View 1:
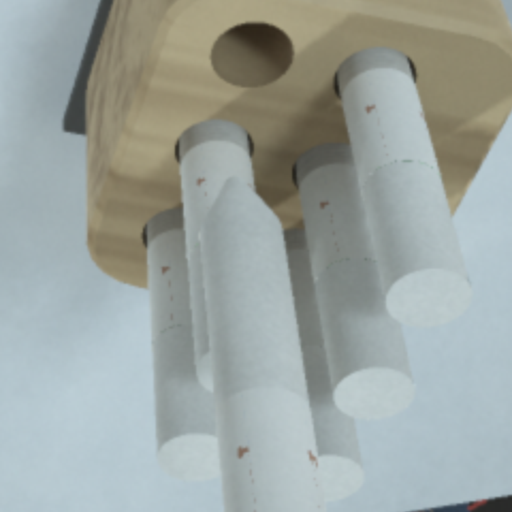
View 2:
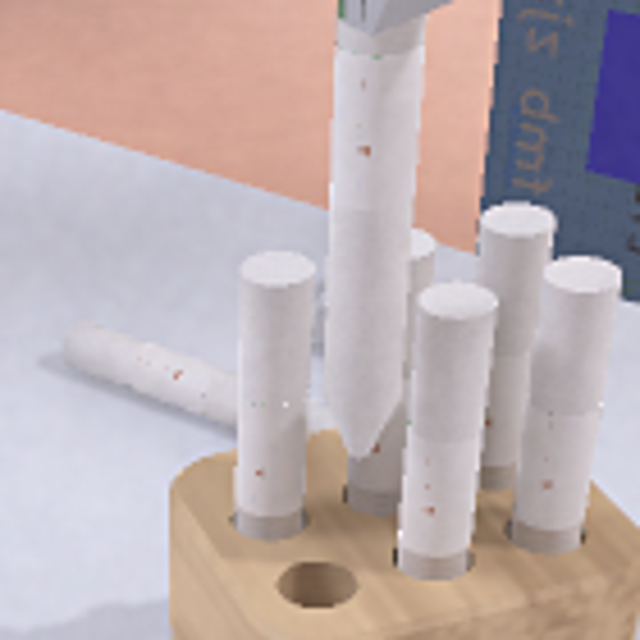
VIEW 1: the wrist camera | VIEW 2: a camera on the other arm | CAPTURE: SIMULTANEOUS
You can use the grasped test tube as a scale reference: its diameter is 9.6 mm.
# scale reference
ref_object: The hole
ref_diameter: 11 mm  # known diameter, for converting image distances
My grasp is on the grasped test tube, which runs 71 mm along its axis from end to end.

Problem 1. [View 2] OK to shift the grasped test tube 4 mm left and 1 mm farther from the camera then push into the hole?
Yes. It's already straight, so go ahead.
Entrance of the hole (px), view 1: (252, 55)
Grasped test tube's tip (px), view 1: (234, 183)
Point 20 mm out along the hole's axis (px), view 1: (266, 156)
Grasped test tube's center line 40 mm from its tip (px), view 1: (267, 452)
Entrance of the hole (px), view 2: (317, 584)
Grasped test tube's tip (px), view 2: (358, 453)
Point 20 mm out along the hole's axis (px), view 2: (323, 460)
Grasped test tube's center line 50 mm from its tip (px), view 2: (378, 70)
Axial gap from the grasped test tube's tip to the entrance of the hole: 22 mm
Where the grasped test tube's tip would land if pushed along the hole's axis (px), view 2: (349, 592)
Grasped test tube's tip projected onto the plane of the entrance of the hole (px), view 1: (221, 70)
